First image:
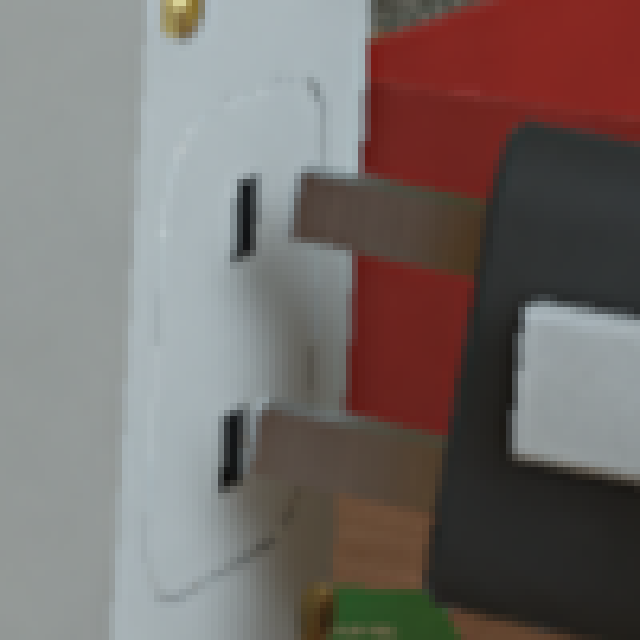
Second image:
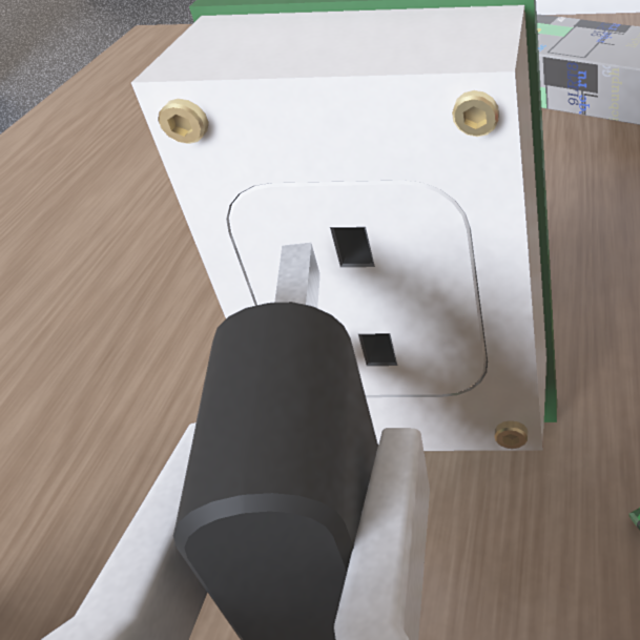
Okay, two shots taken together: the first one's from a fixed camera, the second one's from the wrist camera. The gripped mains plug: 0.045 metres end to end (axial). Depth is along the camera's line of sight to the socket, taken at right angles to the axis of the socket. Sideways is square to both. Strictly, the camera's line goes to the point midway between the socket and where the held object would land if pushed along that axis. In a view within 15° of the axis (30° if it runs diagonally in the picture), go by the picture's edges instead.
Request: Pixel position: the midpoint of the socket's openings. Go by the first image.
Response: [239, 333]
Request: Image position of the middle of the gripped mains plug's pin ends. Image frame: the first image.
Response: [273, 317]
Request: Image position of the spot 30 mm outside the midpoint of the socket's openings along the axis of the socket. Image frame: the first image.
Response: [541, 385]
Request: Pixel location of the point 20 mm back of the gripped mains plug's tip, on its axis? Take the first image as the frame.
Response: [487, 364]
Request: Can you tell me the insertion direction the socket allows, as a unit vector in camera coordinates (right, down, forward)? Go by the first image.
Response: [-0.91, -0.10, 0.40]
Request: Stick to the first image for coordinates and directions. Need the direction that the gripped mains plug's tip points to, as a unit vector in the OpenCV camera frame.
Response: [-0.96, -0.18, 0.20]
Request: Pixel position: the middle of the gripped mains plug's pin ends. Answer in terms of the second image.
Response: [317, 309]
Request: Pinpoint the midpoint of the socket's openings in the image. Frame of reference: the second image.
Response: [366, 301]
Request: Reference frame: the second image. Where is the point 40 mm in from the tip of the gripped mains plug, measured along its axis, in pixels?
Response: [297, 568]
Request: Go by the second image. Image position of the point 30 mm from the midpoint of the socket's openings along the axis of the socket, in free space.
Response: [315, 457]
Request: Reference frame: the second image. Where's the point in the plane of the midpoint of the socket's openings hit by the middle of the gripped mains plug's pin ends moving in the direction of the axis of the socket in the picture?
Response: [326, 284]
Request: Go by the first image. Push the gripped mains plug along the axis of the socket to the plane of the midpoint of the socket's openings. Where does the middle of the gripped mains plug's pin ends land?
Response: [216, 307]
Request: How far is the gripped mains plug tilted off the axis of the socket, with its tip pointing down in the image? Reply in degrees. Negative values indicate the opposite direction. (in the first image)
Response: -3
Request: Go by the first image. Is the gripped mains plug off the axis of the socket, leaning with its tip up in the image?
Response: yes
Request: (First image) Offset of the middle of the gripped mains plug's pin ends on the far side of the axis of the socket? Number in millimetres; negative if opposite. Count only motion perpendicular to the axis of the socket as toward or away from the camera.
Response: -6
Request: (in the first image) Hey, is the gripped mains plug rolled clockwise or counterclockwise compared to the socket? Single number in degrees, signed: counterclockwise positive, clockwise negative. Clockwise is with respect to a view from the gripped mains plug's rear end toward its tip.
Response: -2
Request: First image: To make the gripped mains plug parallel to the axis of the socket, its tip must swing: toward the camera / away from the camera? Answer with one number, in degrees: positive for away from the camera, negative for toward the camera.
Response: 12
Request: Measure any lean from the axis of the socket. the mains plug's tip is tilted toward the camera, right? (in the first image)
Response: yes
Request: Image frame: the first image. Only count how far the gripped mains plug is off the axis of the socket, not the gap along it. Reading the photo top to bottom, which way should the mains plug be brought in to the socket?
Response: Toward the bottom
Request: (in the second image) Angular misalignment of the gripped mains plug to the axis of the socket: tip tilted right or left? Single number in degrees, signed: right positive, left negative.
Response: -12
